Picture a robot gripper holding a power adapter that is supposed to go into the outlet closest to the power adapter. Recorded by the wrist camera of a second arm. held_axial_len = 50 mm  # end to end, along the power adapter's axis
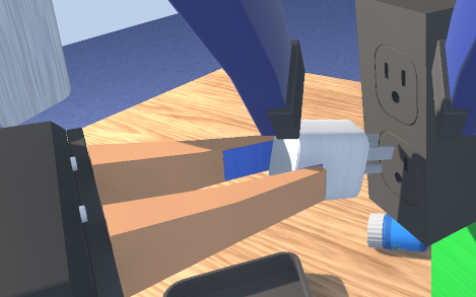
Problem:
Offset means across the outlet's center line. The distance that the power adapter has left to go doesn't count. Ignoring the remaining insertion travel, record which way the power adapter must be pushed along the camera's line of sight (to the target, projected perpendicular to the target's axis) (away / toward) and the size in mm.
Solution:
Away, 6.5 mm
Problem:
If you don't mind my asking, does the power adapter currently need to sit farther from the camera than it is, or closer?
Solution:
farther
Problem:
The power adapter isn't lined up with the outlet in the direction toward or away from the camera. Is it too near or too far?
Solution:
Too near
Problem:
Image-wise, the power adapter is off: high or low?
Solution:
High
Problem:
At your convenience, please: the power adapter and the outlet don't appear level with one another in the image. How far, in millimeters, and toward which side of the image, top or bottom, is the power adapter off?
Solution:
Toward the top, 7.6 mm
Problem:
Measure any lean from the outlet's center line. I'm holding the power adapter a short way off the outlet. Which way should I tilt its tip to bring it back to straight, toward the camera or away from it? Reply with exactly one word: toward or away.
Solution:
toward
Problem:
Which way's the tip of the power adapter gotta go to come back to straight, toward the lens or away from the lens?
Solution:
Toward
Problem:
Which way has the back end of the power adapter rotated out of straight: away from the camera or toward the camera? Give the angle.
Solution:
Toward the camera, 8°
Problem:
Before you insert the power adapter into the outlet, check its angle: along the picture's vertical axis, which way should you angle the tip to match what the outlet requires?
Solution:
Up
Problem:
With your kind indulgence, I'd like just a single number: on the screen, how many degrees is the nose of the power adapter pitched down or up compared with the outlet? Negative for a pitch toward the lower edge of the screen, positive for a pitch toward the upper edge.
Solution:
-15°
